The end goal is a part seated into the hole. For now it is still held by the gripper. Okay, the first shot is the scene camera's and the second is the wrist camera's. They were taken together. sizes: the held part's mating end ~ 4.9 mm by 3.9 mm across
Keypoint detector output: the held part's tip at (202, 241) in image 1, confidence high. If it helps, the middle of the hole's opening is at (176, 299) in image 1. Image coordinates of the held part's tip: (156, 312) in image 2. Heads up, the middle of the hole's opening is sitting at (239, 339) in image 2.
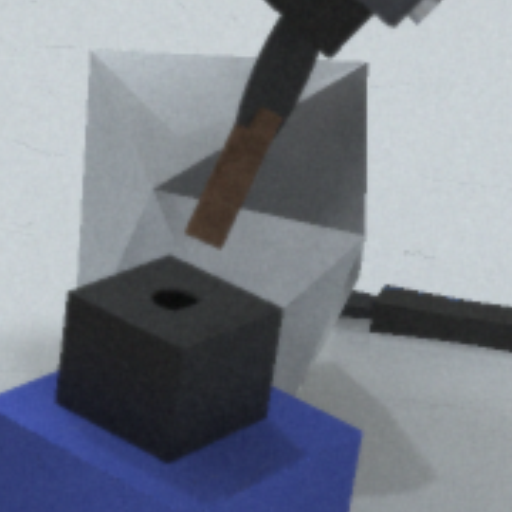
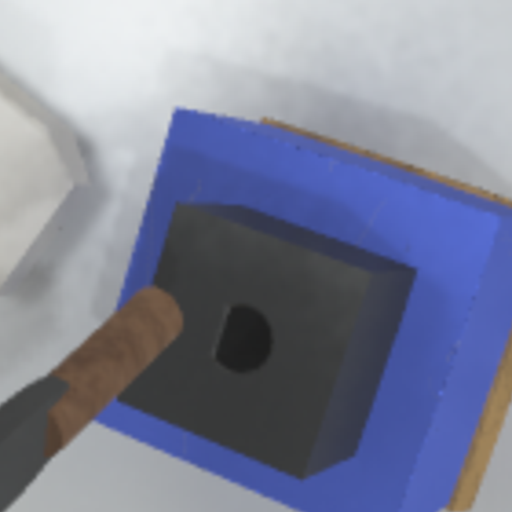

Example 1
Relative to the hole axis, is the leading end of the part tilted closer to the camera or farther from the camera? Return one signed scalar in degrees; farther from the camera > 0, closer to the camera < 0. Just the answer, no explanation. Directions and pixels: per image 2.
-14
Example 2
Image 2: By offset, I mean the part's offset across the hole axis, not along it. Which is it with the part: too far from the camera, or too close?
Too far from the camera, 2.7 mm.
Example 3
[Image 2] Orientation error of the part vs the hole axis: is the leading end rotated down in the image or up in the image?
Up
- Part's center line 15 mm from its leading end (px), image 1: (257, 124)
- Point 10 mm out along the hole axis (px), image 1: (186, 223)
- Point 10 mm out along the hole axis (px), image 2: (191, 348)
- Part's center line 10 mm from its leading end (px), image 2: (87, 378)
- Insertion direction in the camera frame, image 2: [0.52, -0.11, 0.85]
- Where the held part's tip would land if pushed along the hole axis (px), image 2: (204, 307)
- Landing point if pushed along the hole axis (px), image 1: (192, 315)
